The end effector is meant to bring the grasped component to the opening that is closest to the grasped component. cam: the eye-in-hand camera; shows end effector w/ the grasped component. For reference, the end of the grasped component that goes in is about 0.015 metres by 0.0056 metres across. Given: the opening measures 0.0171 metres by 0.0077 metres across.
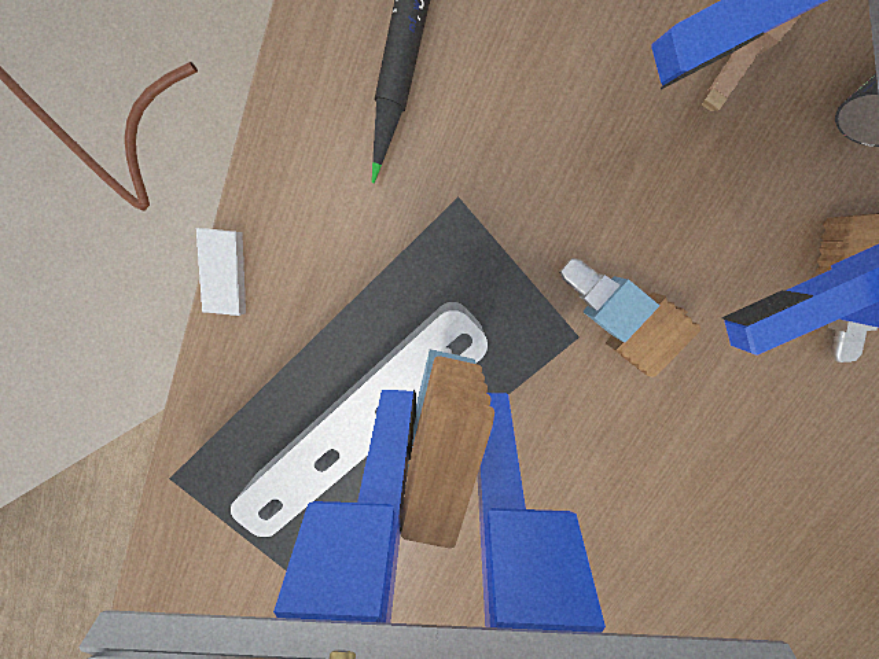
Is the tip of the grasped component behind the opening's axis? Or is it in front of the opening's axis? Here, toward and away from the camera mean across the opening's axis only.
Behind

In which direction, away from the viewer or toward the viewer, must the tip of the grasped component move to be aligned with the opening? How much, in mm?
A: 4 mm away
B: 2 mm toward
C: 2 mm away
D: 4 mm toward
D

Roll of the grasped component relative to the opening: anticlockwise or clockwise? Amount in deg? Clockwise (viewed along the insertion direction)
34° anticlockwise

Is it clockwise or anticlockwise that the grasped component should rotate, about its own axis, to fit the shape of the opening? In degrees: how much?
34° clockwise

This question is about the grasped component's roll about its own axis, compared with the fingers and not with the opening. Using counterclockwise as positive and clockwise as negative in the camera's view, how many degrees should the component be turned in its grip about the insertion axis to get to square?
+12°

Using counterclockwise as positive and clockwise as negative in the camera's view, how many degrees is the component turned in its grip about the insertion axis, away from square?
-12°

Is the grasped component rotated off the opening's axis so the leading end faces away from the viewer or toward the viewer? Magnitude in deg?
1° toward

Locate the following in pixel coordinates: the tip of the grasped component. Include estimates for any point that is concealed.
[443, 359]

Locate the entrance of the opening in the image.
[457, 347]

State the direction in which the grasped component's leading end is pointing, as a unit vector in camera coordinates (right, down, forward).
[0.01, -0.26, 0.96]

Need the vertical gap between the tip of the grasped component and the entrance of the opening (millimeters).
6

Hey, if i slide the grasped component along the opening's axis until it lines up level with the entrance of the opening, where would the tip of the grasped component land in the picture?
[443, 355]

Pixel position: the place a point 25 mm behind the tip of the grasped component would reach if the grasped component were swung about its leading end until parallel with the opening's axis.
[443, 380]

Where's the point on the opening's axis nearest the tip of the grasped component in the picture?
[457, 350]
